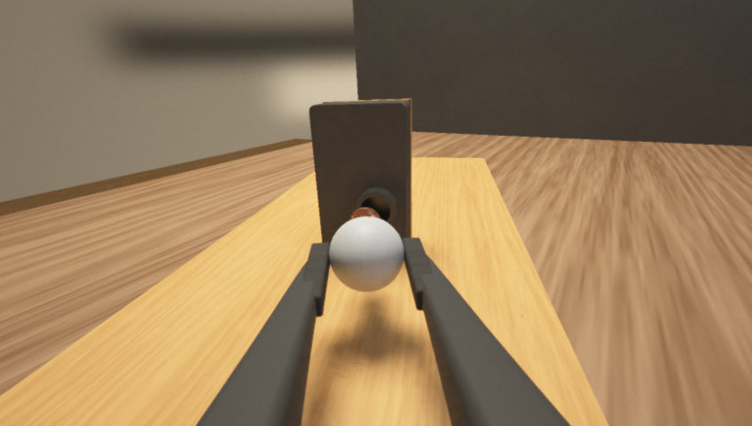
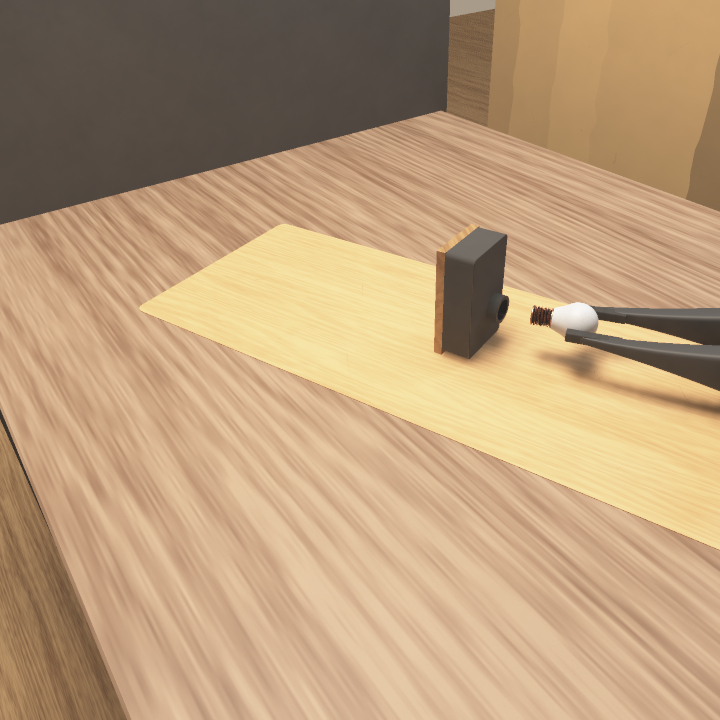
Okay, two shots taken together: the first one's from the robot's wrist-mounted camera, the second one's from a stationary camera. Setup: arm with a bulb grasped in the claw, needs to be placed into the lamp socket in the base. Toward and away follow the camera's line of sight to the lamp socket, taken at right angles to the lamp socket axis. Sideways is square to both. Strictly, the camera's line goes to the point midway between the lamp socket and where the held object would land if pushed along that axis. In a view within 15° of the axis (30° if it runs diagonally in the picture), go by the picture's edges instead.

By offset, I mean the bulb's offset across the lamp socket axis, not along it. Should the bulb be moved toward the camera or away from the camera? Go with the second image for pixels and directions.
away from the camera
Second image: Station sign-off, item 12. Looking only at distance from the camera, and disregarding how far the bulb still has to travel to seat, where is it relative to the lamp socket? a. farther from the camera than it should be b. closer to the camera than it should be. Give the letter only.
b
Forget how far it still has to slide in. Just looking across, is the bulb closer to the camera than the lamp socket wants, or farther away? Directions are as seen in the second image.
closer
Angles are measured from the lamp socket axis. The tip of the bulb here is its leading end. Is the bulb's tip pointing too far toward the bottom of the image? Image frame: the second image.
Yes
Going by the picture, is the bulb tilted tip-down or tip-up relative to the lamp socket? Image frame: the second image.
tip-down
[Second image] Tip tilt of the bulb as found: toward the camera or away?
As found, the tip is tilted 12° toward the camera.
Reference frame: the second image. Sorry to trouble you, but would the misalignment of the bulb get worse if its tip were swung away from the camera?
No
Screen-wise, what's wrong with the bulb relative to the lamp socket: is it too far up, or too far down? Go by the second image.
It's too far up on the screen.
